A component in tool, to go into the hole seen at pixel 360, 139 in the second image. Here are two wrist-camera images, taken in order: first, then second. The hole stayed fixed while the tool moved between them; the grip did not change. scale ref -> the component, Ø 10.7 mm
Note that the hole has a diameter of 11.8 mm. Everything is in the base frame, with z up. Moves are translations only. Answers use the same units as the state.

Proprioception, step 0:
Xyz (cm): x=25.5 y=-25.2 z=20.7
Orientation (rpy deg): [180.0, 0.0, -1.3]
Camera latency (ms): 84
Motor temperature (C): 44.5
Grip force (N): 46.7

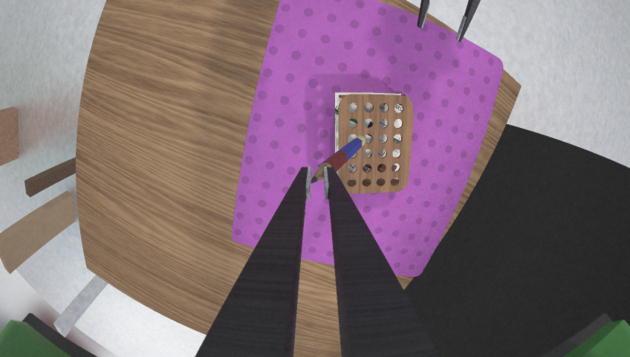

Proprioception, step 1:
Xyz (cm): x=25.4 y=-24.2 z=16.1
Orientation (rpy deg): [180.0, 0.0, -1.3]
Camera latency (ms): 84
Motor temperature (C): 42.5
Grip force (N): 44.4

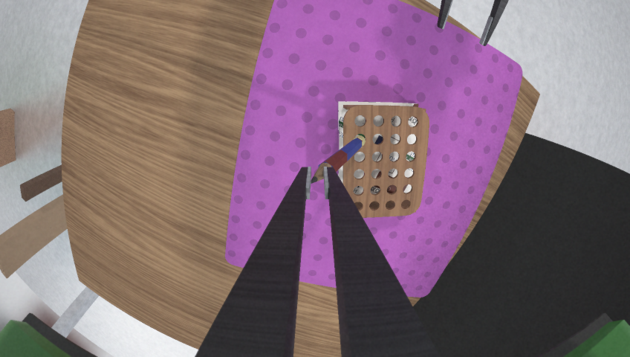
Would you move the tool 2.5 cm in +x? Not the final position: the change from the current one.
x=2.5 y=0.0 z=0.0
